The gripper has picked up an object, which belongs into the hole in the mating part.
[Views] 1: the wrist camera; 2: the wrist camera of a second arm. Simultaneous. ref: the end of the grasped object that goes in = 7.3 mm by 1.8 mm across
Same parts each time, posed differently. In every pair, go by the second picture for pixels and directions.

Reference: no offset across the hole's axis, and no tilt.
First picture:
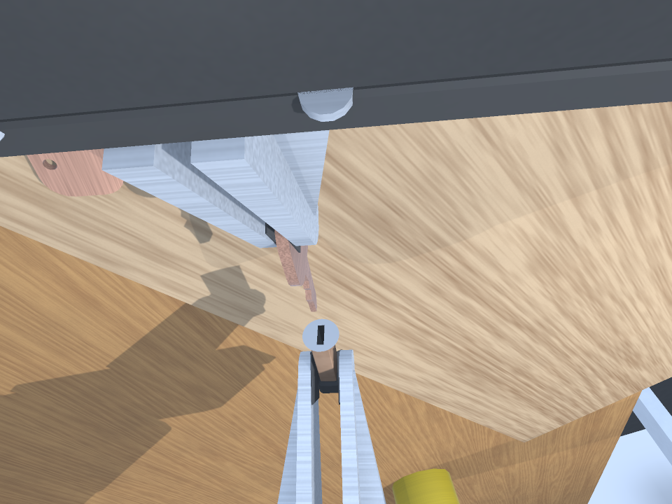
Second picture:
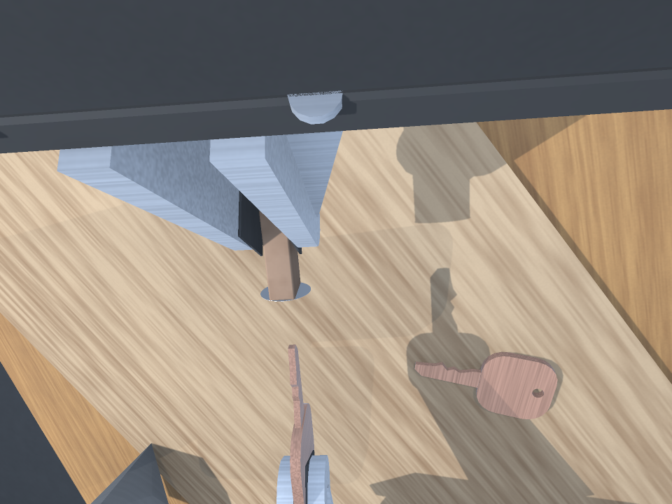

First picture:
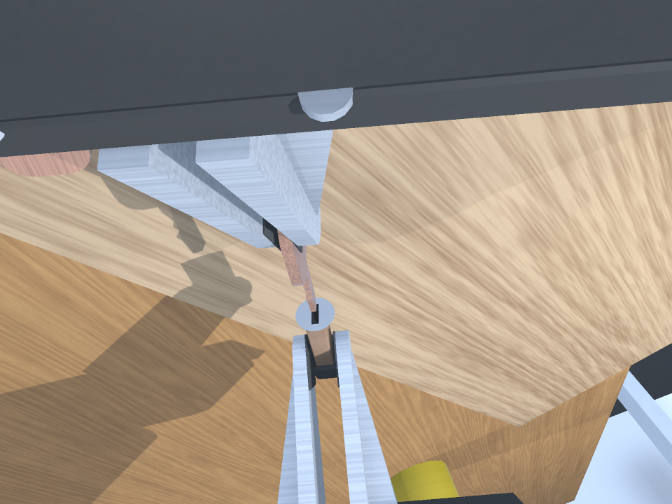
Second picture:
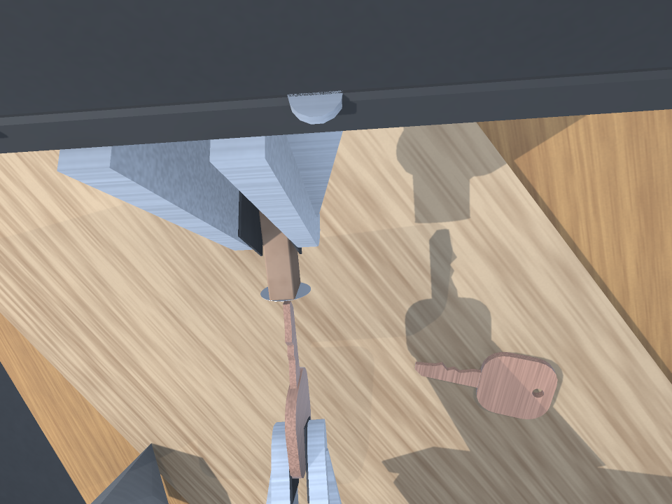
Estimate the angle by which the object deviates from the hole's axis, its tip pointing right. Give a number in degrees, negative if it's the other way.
0
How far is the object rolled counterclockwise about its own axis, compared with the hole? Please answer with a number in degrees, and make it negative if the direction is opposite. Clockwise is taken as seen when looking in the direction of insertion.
0
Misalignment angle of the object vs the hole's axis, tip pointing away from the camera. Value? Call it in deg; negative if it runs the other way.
0
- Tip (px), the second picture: x=286, y=302
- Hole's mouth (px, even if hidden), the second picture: x=285, y=290
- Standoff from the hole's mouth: 3.3 mm

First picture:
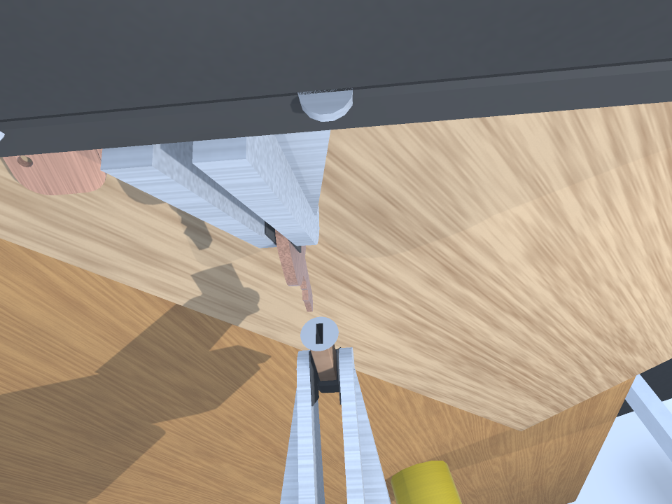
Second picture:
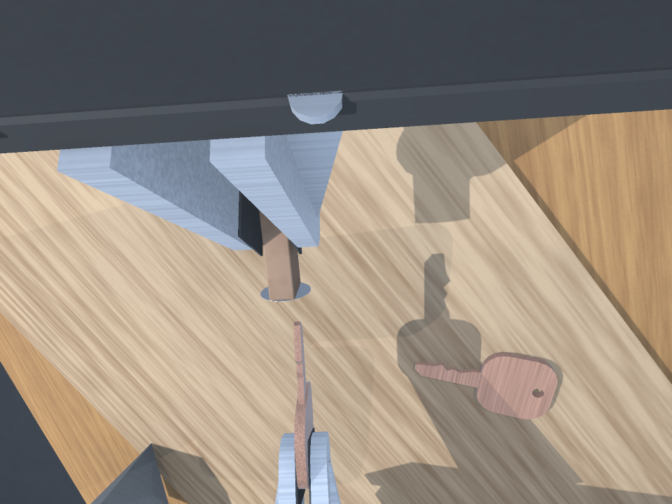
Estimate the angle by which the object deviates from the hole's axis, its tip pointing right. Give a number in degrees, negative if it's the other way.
2
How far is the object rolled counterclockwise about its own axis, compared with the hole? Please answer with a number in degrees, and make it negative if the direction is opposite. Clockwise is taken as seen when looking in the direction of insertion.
-2
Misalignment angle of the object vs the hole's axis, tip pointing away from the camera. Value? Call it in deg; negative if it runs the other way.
-1
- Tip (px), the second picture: x=297, y=323
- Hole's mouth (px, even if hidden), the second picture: x=285, y=290
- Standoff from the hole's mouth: 11.1 mm

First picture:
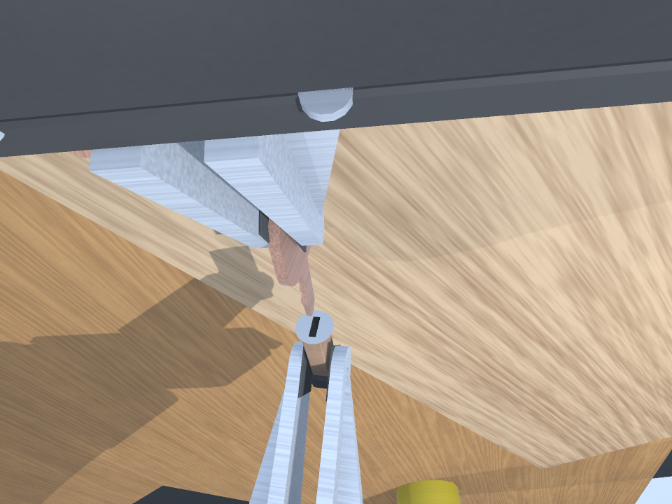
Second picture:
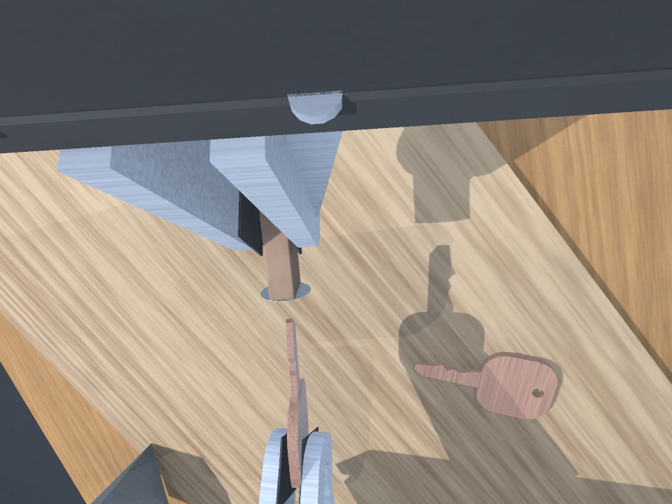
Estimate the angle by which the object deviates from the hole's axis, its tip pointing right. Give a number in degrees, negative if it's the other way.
1
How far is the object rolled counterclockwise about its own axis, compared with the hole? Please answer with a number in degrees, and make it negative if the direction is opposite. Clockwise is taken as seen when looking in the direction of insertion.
-2
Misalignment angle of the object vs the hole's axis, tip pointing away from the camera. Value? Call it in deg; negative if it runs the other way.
-3
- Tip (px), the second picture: x=289, y=320
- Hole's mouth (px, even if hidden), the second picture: x=285, y=290
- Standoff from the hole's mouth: 8.6 mm

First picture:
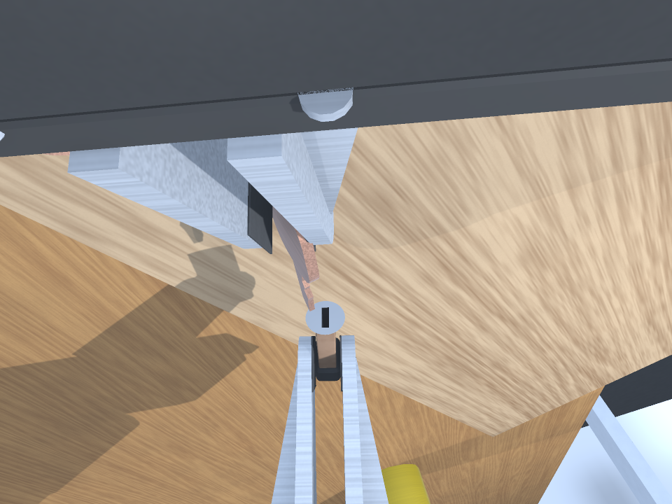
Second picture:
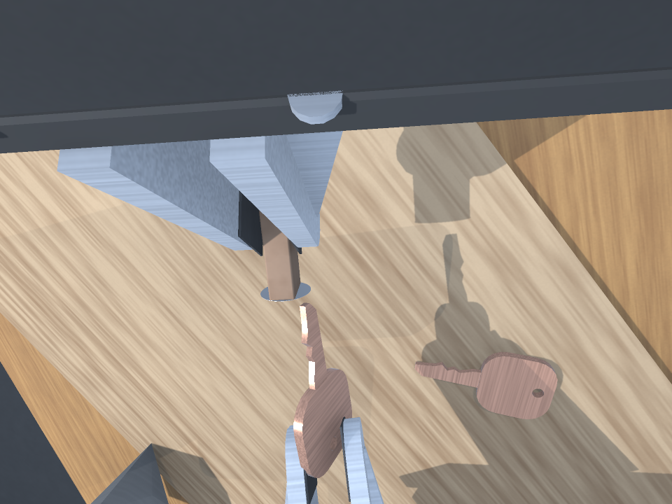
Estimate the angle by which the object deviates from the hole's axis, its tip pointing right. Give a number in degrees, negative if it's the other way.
-5
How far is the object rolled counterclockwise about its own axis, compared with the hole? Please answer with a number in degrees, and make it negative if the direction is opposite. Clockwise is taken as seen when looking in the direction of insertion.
26
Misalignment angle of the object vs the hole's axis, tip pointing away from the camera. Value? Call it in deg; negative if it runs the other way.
1
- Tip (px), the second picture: x=304, y=304
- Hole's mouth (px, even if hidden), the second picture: x=285, y=290
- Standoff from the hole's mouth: 4.5 mm
